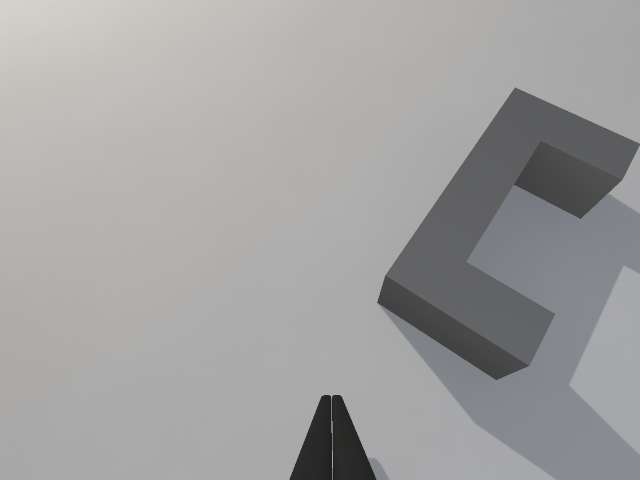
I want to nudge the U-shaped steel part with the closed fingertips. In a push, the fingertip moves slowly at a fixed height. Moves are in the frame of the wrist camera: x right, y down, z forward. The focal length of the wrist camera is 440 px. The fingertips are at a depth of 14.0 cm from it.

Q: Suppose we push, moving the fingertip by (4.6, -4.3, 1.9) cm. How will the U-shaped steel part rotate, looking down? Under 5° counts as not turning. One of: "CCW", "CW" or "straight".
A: straight

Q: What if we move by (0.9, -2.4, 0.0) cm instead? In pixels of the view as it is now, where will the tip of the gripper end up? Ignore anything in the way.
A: (361, 326)
